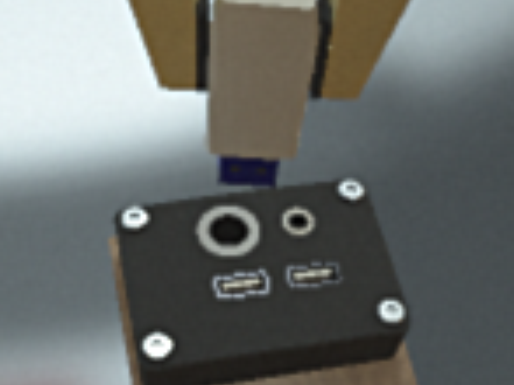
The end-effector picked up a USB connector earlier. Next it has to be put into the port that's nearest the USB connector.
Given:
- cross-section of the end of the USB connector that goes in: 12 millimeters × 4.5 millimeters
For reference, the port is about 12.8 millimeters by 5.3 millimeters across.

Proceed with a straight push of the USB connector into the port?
No. Roll the USB connector 13° counterclockwise, as seen from its rear end. Shift the USB connector 1.2 mm right and 0.6 mm farther from the camera. Then guide it straight in.

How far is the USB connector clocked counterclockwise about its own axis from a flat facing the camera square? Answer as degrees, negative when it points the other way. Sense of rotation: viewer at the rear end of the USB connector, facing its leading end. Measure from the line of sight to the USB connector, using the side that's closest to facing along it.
+4

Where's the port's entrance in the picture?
(242, 284)

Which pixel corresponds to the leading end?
(246, 178)

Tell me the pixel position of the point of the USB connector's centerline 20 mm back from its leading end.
(254, 113)

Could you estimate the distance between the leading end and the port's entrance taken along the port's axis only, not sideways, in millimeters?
44.7

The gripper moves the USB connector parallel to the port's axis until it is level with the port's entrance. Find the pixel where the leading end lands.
(237, 286)

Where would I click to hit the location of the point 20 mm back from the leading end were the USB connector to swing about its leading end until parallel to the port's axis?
(251, 113)
